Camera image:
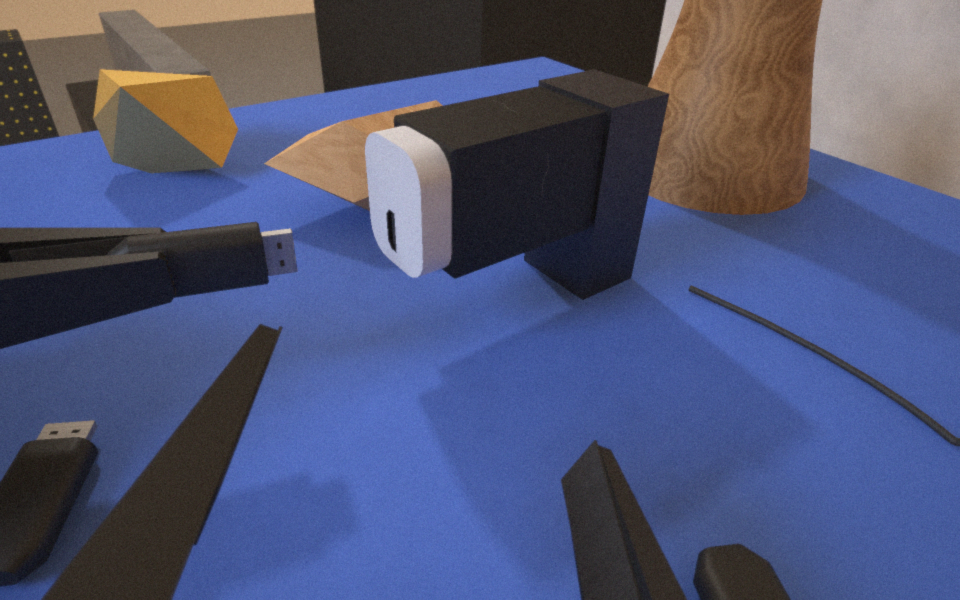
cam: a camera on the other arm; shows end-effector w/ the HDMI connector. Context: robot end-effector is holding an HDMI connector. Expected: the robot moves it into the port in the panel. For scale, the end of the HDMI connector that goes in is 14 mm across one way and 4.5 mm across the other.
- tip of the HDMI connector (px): [294, 249]
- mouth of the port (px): [391, 230]
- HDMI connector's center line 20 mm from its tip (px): [225, 258]
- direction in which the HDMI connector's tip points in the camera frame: [0.94, -0.16, 0.31]
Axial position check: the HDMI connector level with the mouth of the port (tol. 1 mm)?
no
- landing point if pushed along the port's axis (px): [388, 220]
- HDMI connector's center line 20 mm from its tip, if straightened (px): [229, 268]
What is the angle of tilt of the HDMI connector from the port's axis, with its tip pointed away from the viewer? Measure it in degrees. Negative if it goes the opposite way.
-13
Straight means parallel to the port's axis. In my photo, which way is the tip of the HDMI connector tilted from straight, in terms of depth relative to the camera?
Toward the camera
